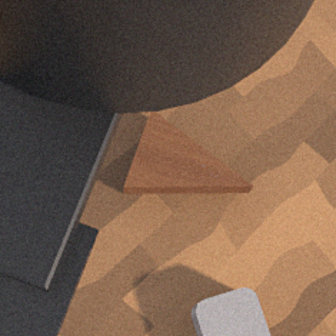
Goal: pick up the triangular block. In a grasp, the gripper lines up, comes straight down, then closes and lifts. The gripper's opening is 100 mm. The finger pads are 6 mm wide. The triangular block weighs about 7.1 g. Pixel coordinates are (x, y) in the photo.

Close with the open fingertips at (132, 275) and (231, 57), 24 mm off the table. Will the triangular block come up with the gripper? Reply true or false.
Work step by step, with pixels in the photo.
Way in: clear.
Between the pads: nothing. They close 11 mm short of it.
Answer: false
